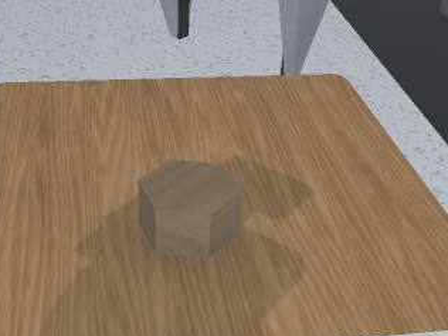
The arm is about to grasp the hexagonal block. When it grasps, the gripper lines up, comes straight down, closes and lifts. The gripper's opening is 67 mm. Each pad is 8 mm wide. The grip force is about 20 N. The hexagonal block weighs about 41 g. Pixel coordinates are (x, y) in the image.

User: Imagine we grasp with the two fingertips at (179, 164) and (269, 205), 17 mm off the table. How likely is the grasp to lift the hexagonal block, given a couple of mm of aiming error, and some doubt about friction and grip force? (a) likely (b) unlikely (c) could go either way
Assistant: b
